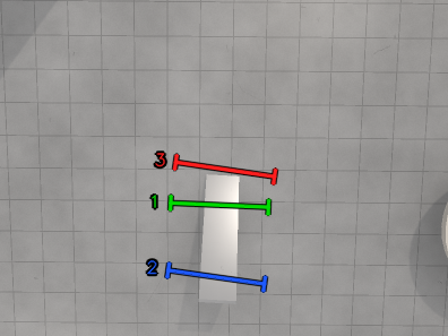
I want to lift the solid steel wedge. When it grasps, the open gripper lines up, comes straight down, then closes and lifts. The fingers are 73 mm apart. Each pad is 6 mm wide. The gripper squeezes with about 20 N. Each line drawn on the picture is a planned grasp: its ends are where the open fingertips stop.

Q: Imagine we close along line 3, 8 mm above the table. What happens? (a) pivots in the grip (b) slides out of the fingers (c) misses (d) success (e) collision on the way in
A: c
